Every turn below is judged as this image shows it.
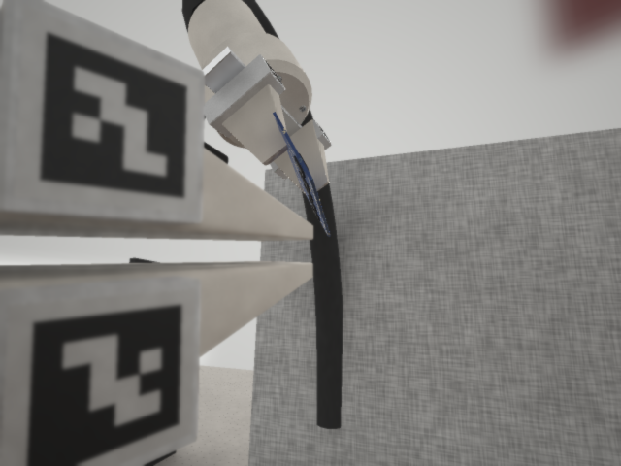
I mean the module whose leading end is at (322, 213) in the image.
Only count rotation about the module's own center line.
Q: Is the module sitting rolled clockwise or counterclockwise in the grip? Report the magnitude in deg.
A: clockwise, 18°
